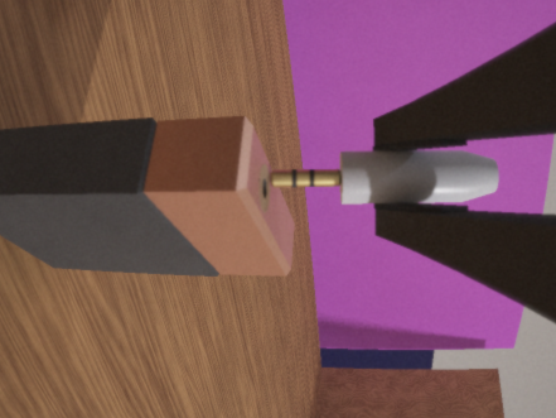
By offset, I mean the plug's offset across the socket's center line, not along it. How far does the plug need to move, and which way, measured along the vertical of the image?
2 mm toward the bottom
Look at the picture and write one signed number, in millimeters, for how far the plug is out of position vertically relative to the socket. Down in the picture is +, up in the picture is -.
-2 mm
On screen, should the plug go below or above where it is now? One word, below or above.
below
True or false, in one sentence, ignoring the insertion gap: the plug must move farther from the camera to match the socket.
False, it must not move farther from the camera.
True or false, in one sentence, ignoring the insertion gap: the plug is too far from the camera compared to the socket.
True, it is too far from the camera.
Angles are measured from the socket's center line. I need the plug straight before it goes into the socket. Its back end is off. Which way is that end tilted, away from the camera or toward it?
Away from the camera.
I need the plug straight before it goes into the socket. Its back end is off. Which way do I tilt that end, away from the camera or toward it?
Toward the camera.
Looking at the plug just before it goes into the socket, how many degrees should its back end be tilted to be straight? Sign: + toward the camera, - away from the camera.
+8°
